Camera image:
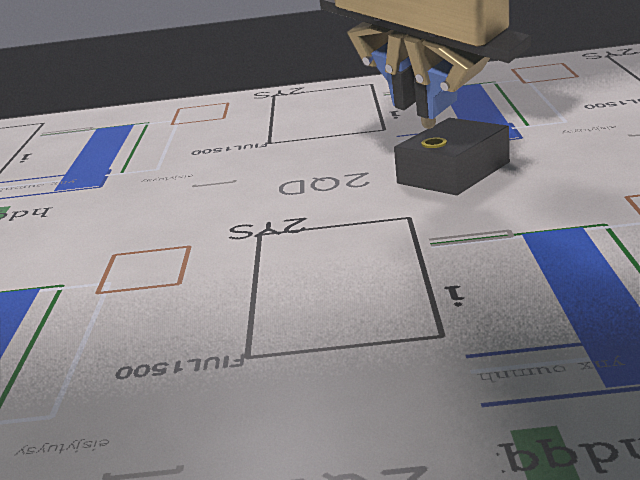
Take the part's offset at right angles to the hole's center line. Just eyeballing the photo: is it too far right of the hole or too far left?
It's too far left.
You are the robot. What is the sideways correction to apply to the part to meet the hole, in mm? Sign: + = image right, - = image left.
+2.1 mm
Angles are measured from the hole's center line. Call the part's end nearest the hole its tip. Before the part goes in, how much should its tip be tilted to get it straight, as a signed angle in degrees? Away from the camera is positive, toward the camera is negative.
-12°
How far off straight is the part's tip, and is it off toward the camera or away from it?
12°, away from the camera
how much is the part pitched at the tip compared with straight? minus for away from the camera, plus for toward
-12°
